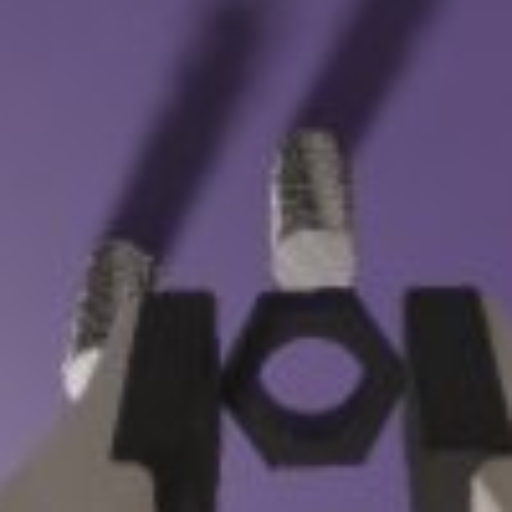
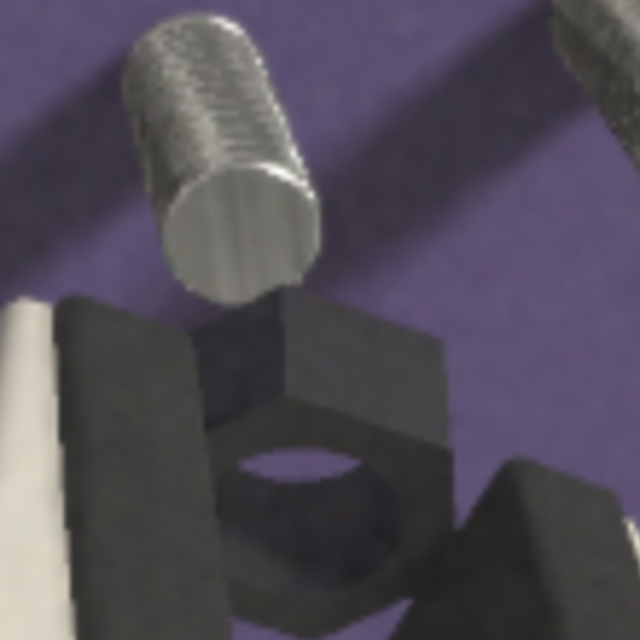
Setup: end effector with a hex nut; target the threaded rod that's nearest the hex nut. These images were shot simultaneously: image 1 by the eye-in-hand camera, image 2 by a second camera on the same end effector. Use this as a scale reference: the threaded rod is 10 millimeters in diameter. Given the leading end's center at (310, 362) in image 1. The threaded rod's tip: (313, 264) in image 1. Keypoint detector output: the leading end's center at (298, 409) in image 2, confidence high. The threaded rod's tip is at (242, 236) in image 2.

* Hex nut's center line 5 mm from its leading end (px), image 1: (311, 378)
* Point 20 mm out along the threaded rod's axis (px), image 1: (315, 365)
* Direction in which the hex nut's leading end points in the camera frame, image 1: [0.02, -0.25, 0.97]
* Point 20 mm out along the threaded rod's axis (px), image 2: (292, 397)
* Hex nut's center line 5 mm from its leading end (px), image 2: (299, 475)
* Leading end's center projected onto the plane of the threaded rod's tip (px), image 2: (247, 245)
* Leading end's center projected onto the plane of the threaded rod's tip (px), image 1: (308, 261)

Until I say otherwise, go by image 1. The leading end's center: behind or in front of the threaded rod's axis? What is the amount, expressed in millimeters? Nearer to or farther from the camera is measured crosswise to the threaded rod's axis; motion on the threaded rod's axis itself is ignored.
0.4 mm in front

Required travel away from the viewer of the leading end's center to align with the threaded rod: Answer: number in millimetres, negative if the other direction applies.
0.4

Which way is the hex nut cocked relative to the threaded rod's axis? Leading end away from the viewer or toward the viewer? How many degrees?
16° away

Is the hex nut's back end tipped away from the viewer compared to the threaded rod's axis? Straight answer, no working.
No

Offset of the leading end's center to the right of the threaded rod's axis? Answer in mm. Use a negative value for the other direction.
-0.5
